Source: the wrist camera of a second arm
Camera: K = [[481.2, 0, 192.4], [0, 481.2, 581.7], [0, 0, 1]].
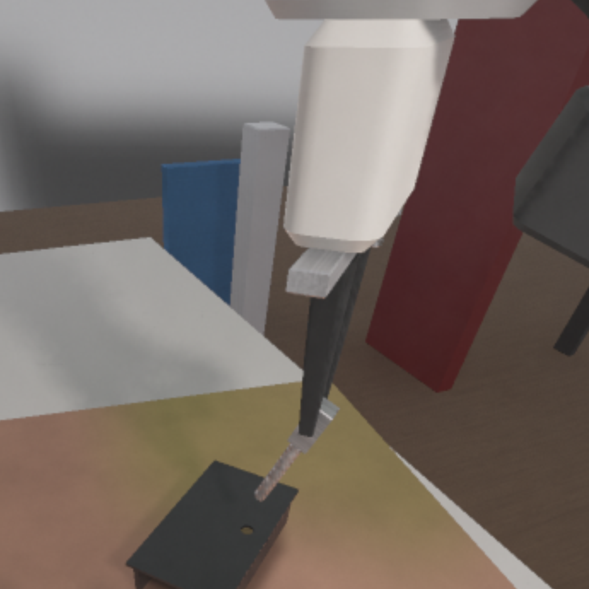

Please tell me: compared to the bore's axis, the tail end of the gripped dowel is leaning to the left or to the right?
Right
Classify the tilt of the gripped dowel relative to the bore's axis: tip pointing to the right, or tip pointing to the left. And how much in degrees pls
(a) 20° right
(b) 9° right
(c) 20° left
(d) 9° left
c
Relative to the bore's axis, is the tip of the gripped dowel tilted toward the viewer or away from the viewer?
Away
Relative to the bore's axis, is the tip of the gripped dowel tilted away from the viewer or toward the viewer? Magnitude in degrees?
6° away
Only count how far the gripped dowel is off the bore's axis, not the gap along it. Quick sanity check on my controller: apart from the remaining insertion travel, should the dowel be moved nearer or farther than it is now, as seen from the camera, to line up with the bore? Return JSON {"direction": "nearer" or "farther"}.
{"direction": "nearer"}
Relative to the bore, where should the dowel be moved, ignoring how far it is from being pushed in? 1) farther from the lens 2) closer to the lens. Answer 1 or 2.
2
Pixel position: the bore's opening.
(247,529)
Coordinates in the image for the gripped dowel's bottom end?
(259,495)
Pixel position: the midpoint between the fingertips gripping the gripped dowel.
(309,427)
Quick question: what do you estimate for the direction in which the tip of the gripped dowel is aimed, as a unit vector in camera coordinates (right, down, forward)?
[-0.34, 0.46, 0.82]
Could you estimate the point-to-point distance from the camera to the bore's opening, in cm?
26.6 cm
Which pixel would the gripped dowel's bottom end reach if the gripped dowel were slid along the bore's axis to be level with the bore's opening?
(254,527)
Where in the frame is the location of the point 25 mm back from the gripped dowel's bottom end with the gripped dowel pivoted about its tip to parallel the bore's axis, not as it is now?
(266,454)
